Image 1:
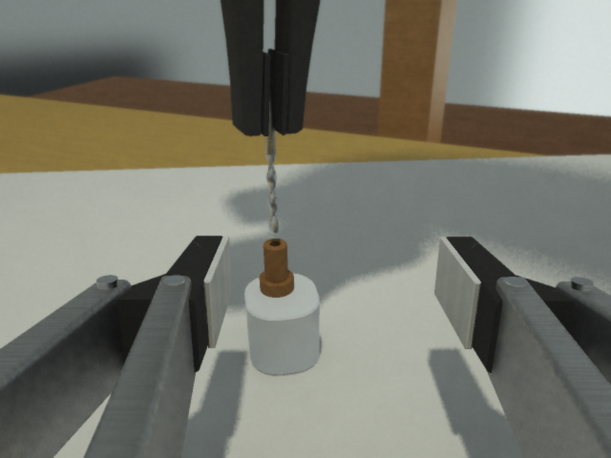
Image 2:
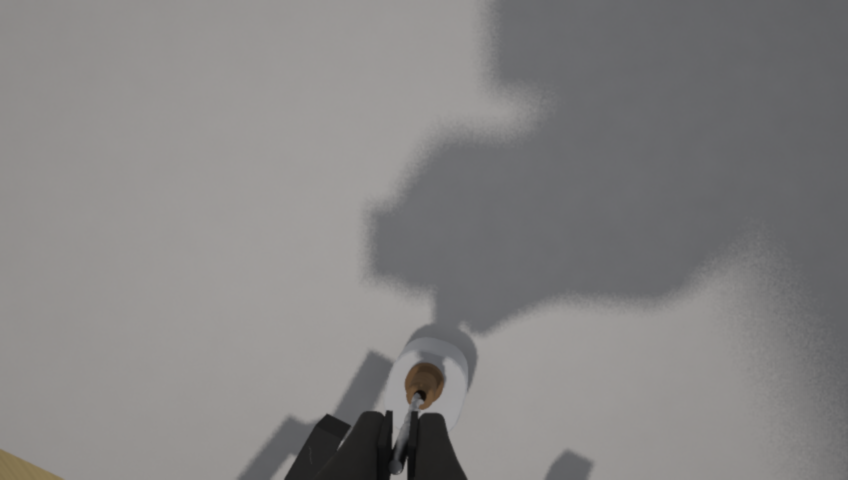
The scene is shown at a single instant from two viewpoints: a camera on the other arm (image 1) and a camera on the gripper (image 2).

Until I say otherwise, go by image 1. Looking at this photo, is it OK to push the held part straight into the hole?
Yes. It's lined up and straight, so guide it straight in.

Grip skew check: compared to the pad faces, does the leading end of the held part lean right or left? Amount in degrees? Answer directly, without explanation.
4 deg right
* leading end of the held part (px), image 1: (273, 231)
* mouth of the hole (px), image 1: (275, 243)
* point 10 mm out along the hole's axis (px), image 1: (273, 217)
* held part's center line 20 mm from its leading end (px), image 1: (271, 175)
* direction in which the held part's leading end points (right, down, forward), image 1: [0.01, 0.89, 0.46]
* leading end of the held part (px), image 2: (418, 398)
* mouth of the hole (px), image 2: (420, 396)
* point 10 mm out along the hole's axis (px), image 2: (416, 406)
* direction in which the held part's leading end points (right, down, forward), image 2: [0.08, 0.00, 1.00]
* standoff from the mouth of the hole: 4.4 mm
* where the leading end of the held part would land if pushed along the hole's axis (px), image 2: (420, 394)
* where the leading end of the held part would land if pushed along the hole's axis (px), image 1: (274, 242)
